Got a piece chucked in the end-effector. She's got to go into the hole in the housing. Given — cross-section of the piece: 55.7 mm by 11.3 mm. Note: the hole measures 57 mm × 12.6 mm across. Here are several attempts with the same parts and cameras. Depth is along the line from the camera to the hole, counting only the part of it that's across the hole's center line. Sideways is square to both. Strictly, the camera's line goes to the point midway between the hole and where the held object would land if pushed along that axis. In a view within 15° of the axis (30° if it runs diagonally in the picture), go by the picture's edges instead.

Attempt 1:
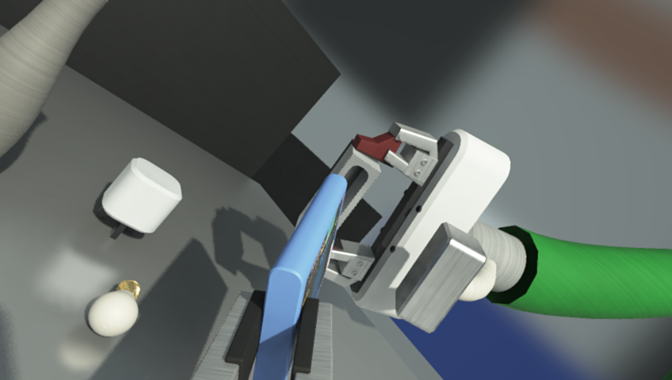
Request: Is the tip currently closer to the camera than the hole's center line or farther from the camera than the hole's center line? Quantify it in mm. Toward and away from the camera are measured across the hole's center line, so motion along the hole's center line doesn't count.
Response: Closer, 1.7 mm
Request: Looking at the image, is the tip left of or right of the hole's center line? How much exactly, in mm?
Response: Left, 3.4 mm
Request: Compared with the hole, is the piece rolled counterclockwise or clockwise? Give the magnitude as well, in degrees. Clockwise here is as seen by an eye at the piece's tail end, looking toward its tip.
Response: Counterclockwise, 23°
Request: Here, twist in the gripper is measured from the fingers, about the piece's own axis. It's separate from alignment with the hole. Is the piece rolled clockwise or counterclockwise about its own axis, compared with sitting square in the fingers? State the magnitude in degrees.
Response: Clockwise, 3°
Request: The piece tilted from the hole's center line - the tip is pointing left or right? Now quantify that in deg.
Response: Right, 8°
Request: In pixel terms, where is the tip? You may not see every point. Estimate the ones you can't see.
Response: (327,222)
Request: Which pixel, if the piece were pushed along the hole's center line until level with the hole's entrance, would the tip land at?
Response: (330,201)

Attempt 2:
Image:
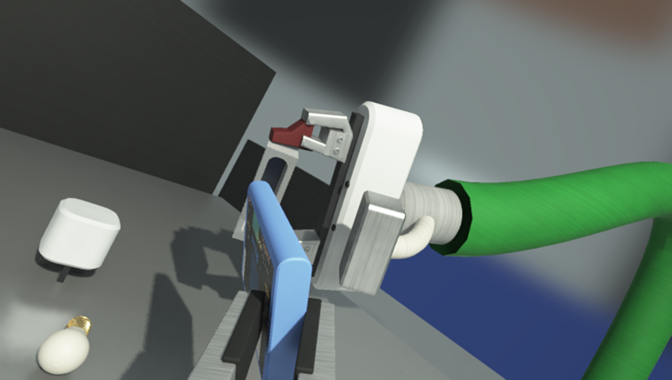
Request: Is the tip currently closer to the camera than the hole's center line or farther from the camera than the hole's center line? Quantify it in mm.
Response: Farther, 2.7 mm
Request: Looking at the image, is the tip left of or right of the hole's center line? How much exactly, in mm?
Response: Left, 0.4 mm
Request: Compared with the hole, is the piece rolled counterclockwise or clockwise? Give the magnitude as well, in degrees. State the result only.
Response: Counterclockwise, 15°
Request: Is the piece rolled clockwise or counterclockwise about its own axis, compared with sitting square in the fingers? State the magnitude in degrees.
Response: 0°
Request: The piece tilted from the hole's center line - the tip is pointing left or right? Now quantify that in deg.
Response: Left, 12°
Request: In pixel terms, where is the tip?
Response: (255,231)
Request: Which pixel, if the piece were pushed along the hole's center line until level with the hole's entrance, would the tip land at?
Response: (262,202)

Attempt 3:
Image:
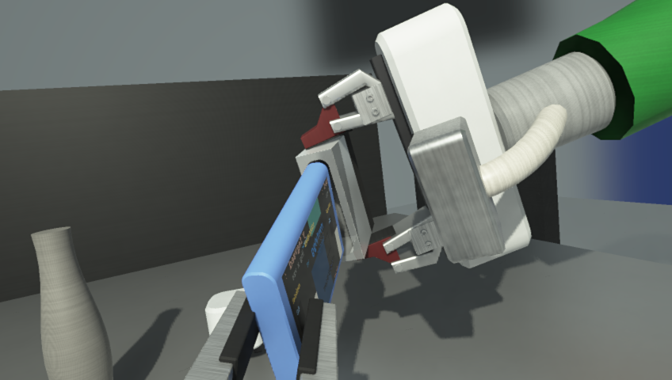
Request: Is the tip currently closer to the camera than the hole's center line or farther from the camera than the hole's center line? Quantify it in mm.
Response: Closer, 2.1 mm
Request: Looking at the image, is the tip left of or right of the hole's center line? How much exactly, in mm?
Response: Left, 1.7 mm
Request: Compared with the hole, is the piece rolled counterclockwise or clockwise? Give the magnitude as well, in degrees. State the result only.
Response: Clockwise, 8°
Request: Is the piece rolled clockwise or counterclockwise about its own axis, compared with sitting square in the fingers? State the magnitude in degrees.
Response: Counterclockwise, 18°
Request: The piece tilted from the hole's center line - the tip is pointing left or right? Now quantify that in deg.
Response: Left, 5°
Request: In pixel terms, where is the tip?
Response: (325,211)
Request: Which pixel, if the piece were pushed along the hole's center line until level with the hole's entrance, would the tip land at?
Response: (329,205)

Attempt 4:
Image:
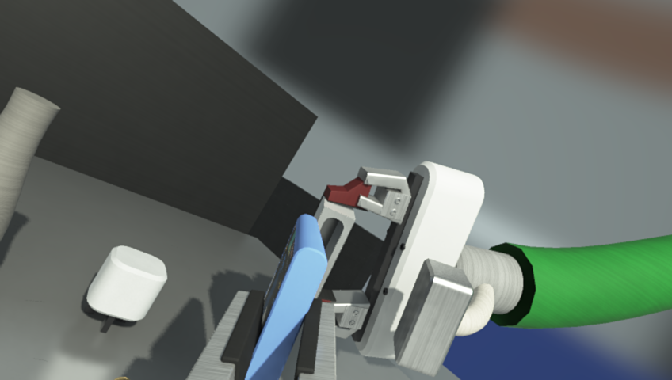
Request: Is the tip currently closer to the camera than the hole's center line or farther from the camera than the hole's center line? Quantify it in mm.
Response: Closer, 5.6 mm
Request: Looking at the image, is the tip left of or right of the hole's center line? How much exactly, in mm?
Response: Left, 14.8 mm
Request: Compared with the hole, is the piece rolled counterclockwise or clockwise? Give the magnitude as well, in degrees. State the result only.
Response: Counterclockwise, 1°
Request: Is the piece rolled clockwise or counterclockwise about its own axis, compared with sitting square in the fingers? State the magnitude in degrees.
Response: Clockwise, 15°
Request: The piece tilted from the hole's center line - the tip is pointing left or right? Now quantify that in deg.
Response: Left, 3°
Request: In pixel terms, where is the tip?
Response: (290,262)
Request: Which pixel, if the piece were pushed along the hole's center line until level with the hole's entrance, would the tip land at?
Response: (294,247)
